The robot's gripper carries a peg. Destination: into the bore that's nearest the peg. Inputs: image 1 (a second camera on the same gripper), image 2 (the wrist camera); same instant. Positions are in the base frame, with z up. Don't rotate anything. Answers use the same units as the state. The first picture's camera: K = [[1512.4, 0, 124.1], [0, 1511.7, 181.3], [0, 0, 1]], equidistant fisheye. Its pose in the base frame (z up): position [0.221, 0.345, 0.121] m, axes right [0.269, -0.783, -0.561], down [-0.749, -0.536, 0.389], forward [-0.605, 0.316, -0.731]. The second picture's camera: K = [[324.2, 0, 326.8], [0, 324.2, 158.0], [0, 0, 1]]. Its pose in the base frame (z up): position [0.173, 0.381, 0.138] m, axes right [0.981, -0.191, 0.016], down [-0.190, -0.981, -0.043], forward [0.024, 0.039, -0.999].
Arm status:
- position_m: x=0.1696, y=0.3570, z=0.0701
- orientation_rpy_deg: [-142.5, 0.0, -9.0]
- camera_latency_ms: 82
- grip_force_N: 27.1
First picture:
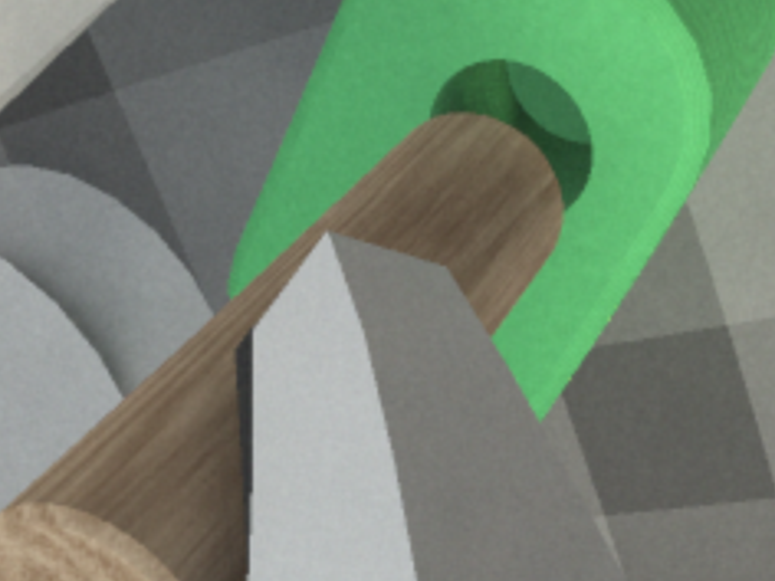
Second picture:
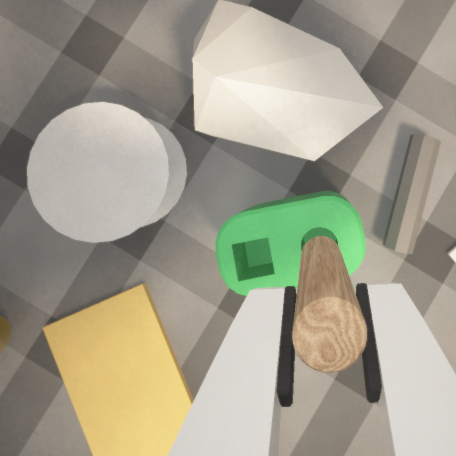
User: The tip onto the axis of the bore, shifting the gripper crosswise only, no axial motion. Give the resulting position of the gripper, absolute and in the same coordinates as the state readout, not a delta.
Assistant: x=0.1693, y=0.3580, z=0.0701
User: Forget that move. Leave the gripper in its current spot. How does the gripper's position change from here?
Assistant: x=0.0000, y=0.0000, z=0.0000
